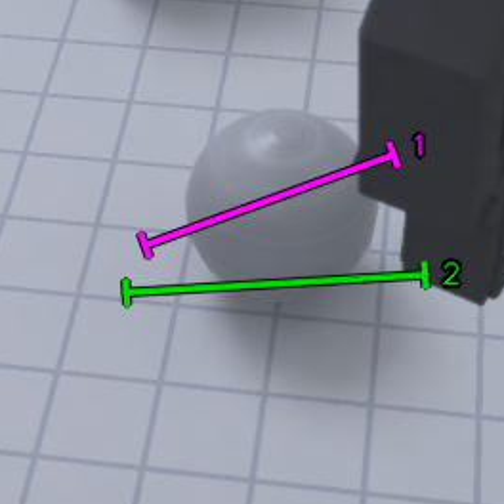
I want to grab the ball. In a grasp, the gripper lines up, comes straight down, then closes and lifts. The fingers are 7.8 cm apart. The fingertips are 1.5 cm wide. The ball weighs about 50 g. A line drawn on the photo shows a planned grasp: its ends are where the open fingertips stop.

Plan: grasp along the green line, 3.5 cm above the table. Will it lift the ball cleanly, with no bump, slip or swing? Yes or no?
No
